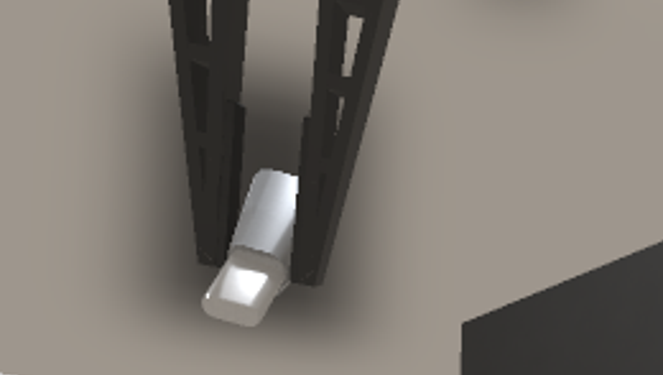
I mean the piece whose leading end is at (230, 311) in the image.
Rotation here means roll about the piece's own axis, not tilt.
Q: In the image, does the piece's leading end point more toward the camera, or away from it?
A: Toward

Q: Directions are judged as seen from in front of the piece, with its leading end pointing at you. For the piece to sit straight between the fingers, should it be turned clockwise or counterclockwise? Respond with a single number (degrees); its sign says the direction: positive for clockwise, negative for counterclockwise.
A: -5
